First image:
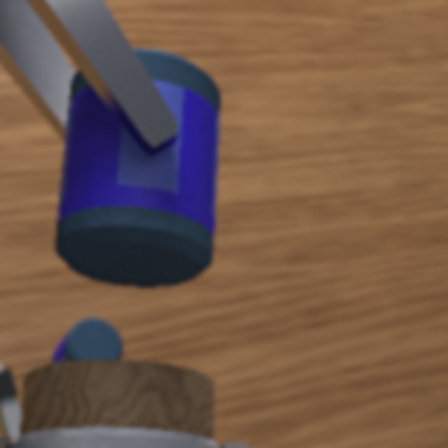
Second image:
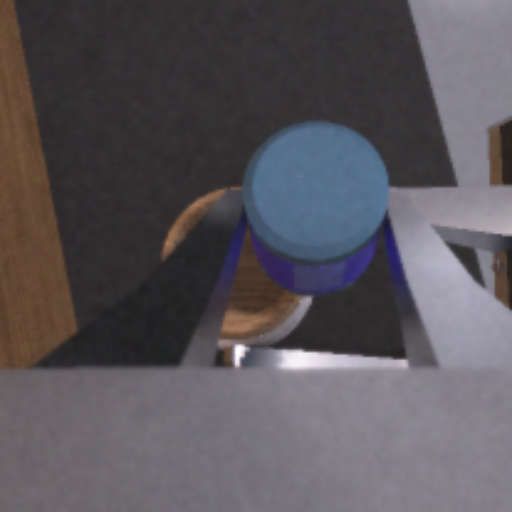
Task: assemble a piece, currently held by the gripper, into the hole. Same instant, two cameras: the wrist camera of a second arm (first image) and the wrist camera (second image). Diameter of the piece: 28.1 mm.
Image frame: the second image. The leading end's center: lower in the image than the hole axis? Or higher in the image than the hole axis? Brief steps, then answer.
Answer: Leading end at (314, 237), hole at (236, 257)
Gap along the axis ≈ 16.7 mm
Pushed straight in, it lands at (314, 253)
Its miss has a component of 4.5 px toward the top of the picture
Scale that way ≈ 4.0 px/mm
Offset = 4.5 / 4.0 = 1.1 mm
So: higher

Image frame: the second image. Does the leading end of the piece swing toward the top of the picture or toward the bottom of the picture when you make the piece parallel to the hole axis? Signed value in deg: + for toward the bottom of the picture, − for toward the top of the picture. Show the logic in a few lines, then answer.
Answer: Leading end at (314, 237)
30 mm back along its center line: (316, 194)
If it were straight, that would be at (316, 199)
The difference has a component of 5.4 px toward the top of the picture
At about 4.91 px/mm, that's 5.4 / 4.91 = 1.1 mm
Its tail end leans asin(1.1 / 30) = 2° that way, so its leading end points toward the bottom of the picture
So: -2

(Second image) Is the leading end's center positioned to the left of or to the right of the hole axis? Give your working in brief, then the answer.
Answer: Leading end at (314, 237), hole at (236, 257)
Gap along the axis ≈ 16.7 mm
Pushed straight in, it lands at (314, 253)
Its miss has a component of 77.6 px right
Scale that way ≈ 4.04 px/mm
Offset = 77.6 / 4.04 = 19.2 mm
So: right
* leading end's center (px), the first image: (133, 266)
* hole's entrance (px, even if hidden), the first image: (120, 381)
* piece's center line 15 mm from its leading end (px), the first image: (139, 188)
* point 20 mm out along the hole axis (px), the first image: (123, 282)
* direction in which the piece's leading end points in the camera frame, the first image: [-0.05, 0.97, -0.26]
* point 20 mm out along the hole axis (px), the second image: (229, 237)
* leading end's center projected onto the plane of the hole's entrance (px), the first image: (130, 358)
